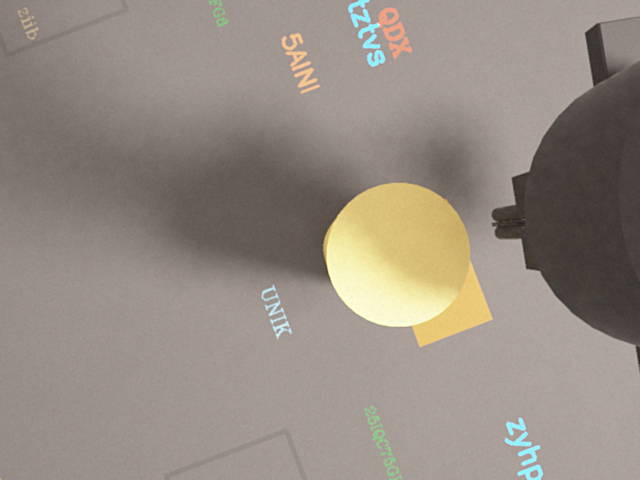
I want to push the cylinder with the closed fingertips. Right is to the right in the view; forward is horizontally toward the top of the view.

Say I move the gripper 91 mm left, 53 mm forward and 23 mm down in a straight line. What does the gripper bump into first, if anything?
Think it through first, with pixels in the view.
Path of the gripper's tip: (501, 223) to (319, 131)
Height above the table: 48 mm to 25 mm
After 53 mm, a finger hits the cylinder at (439, 196).
Answer: The cylinder
